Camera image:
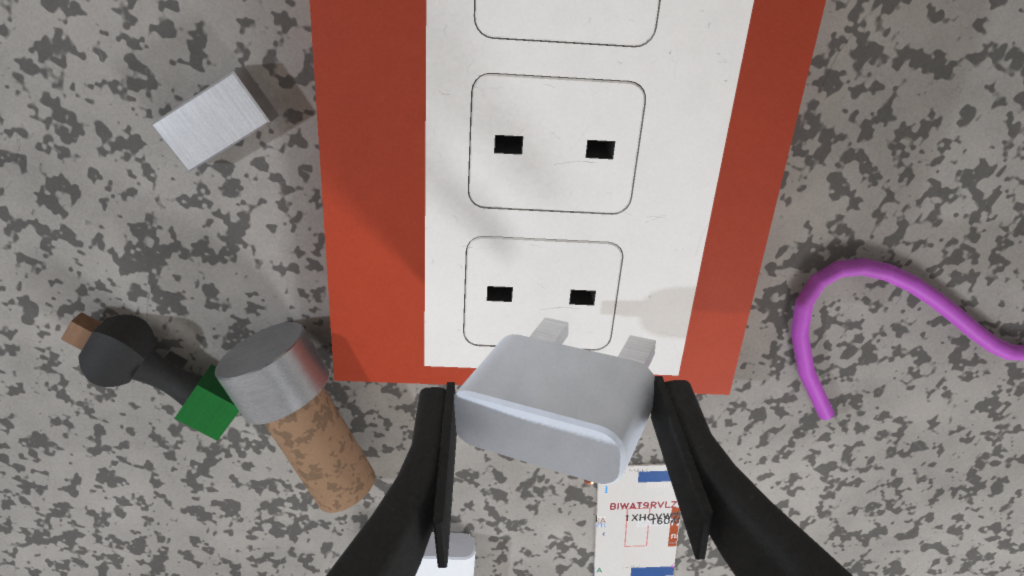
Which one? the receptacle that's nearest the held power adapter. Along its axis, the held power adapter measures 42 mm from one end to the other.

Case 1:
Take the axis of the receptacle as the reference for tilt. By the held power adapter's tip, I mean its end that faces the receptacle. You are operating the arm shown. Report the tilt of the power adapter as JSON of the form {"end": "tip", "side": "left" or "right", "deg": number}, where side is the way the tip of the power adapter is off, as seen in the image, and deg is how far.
{"end": "tip", "side": "right", "deg": 26}
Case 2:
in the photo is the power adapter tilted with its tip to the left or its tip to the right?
right
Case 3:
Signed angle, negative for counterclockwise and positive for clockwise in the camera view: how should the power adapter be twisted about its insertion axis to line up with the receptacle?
5°
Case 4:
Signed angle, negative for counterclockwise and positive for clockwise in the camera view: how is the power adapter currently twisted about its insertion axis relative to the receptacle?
-5°
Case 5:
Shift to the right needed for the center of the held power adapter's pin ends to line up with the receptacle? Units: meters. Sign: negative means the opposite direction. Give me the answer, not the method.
-0.0124
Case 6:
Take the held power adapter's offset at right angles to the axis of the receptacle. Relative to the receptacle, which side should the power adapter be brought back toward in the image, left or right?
Left
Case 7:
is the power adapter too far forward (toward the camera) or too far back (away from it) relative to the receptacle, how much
too far back, 5.5 mm
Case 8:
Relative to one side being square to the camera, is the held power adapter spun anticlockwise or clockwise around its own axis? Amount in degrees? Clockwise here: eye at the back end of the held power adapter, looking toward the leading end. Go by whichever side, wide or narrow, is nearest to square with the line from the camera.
25° anticlockwise
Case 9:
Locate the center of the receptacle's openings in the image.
[541, 295]
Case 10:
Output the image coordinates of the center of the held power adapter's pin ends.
[599, 334]
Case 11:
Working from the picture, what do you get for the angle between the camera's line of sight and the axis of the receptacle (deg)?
28
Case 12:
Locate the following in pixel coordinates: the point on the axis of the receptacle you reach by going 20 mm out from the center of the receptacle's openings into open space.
[546, 334]
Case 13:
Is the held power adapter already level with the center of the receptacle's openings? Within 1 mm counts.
No
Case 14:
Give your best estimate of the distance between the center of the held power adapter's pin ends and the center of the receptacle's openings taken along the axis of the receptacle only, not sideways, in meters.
0.0157
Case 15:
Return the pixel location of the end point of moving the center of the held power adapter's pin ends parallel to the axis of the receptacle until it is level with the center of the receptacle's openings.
[590, 304]
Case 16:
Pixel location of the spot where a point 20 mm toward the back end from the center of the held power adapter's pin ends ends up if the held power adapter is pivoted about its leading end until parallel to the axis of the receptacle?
[611, 380]
